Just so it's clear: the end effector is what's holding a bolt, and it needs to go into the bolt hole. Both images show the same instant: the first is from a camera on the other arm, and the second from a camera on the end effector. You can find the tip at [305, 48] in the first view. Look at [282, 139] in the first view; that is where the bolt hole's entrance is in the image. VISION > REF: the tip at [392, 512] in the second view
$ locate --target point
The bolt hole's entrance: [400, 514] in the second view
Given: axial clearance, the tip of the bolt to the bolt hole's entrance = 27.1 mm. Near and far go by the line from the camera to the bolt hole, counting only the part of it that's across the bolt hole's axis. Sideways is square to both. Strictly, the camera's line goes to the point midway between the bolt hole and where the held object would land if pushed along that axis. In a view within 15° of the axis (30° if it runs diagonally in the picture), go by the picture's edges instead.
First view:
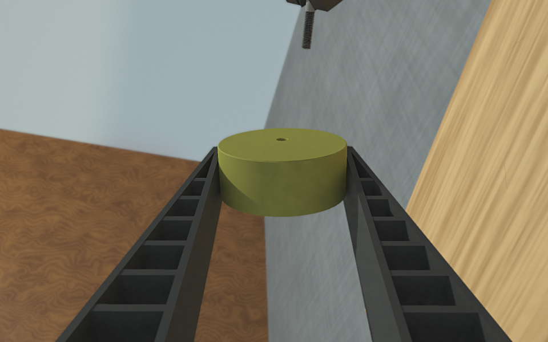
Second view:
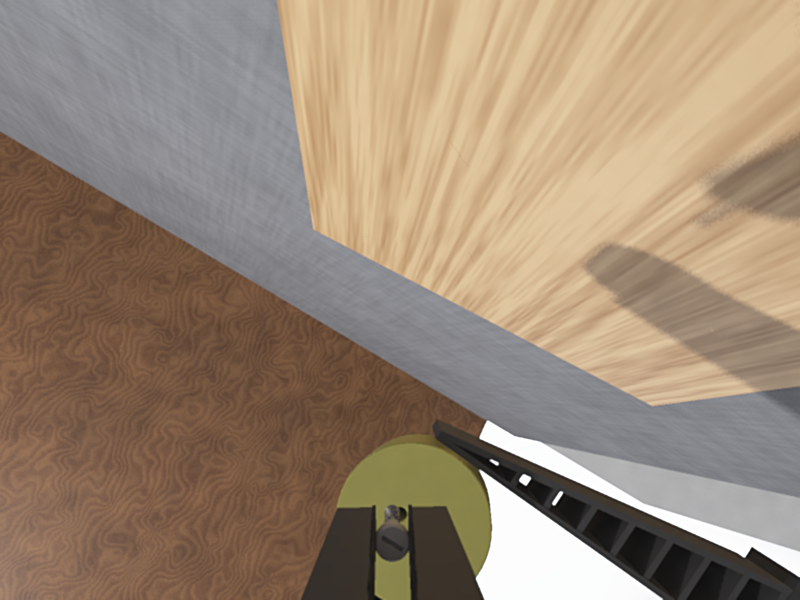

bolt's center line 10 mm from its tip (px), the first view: [309, 13]
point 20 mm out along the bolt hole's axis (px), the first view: [281, 74]
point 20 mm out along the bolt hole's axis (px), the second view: [387, 540]
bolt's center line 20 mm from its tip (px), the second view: [392, 542]
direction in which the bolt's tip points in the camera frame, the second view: [-0.02, 0.15, 0.99]
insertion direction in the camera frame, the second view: [0.14, 0.12, 0.98]
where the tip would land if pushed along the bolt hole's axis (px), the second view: [409, 482]
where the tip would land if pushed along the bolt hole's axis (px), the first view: [305, 136]

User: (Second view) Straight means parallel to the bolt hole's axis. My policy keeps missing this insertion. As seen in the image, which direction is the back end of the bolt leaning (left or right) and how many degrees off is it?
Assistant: Right, 7 degrees

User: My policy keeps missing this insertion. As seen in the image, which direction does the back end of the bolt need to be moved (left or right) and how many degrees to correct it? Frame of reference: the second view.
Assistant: Left, 7 degrees

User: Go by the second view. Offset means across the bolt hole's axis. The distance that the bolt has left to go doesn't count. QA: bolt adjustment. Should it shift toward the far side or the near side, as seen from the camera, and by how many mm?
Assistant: Far side, 8 mm

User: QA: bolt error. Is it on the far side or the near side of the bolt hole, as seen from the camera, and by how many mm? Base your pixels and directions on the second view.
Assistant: Near side, 8 mm

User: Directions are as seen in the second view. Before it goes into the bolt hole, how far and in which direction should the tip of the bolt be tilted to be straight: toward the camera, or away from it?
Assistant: 6° toward the camera

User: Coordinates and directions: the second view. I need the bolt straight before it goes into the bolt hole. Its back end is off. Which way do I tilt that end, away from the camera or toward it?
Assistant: Away from the camera.

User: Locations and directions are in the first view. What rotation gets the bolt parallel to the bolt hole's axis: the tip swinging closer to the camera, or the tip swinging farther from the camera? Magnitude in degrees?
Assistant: closer, 7 degrees

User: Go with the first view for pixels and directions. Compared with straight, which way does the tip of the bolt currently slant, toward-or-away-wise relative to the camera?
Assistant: Away from the camera
